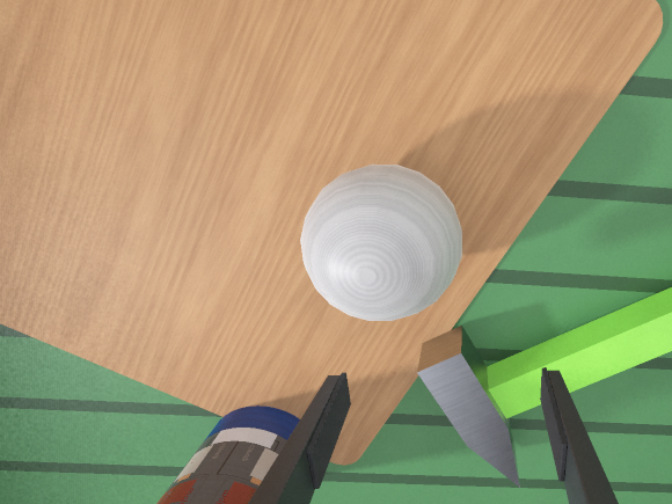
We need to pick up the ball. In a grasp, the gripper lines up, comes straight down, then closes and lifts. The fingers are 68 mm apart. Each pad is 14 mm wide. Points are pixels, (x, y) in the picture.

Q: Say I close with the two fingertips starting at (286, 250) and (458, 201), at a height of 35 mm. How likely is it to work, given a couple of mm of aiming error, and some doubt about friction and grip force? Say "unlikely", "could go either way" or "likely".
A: likely
